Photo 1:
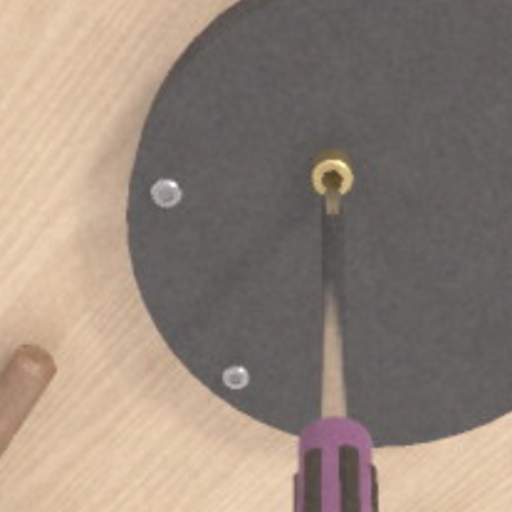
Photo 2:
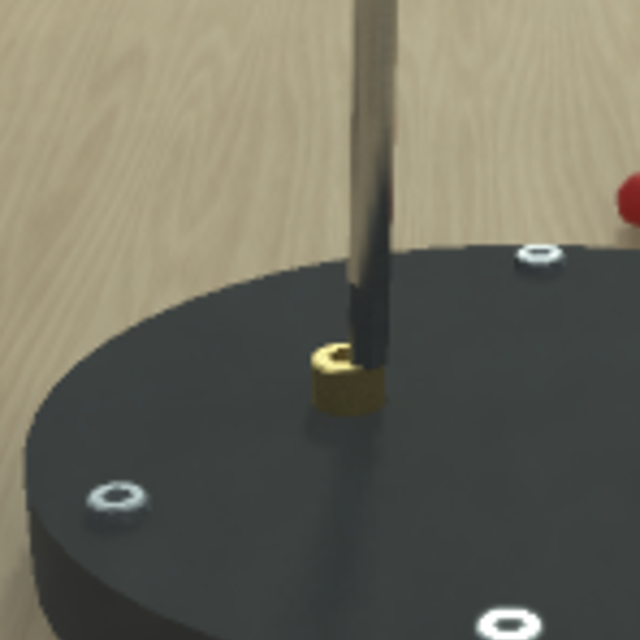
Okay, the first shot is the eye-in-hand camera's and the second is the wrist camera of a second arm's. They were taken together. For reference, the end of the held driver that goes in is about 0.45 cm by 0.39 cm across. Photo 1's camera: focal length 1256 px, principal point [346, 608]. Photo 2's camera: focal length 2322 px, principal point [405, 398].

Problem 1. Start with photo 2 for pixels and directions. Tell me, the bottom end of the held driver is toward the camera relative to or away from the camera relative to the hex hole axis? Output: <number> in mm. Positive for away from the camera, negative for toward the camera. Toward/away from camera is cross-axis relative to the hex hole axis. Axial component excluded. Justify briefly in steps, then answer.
Photo 2: tip at [367, 362], hex hole at [347, 356]
Photo 1: tip at [332, 196], hex hole at [332, 180]
Let g be the gap along the axis, d the offset away from photo 2's camera, and s the offset to the right in photo 2
s ≈ 2.1 mm
In photo 2 it looks -0.8 mm out along the axis: 0.92 g + 0.4 d = -0.8
In photo 1 it looks 3.1 mm out along the axis: 0.44 g - 0.69 d + 0.57 s = 3.1
Solving: g = 0.3 mm, d = -2.6 mm
=> -2.6
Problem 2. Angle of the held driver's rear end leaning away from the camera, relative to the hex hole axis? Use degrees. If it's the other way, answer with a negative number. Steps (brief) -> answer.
Tip at [367, 362]
30 mm back along its center line: [373, 100]
If it were straight, that would be at [361, 94]
The difference has a component of 4.9 px toward the camera
At about 2.96 px/mm, that's 4.9 / 2.96 = 1.7 mm
Its rear end leans asin(1.7 / 30) = 3° that way, so its tip points away from the camera
=> -3
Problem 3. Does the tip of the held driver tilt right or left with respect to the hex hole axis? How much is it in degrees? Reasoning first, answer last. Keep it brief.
Tip at [367, 362]
30 mm back along its center line: [373, 100]
If it were straight, that would be at [361, 94]
The difference has a component of 12.3 px right
At about 9.86 px/mm, that's 12.3 / 9.86 = 1.2 mm
Its rear end leans asin(1.2 / 30) = 2° that way, so its tip points left
=> left, 2 degrees
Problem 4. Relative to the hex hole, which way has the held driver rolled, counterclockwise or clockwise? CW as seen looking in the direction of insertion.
clockwise
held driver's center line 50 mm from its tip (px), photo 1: [334, 350]
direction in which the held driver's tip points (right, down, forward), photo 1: [-0.01, -0.75, 0.66]
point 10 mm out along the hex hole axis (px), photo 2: [345, 270]
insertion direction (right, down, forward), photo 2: [0.02, 0.91, 0.42]
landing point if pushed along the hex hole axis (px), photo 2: [367, 364]
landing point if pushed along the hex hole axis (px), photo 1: [332, 196]
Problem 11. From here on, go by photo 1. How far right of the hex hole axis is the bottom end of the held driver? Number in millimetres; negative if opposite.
0.1
